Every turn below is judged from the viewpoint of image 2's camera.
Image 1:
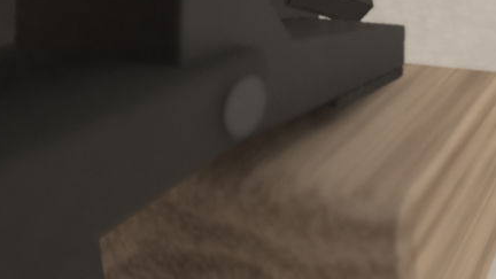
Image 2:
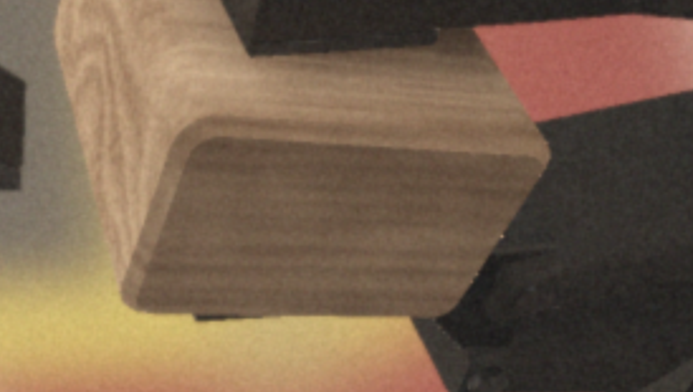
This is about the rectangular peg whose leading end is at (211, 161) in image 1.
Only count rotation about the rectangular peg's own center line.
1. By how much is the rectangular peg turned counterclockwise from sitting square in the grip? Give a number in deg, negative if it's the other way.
-9
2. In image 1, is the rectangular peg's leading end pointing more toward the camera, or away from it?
away
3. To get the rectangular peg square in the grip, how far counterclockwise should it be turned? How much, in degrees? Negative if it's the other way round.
9
